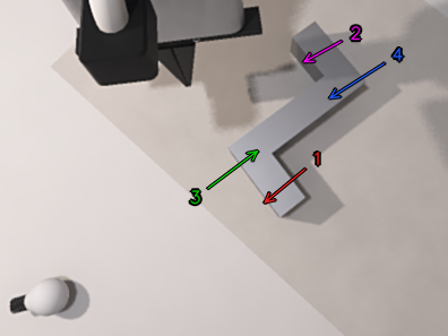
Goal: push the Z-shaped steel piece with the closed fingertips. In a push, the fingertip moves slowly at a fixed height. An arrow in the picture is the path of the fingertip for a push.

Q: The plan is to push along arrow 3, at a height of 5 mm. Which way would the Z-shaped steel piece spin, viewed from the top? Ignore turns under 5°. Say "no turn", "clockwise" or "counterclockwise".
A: no turn
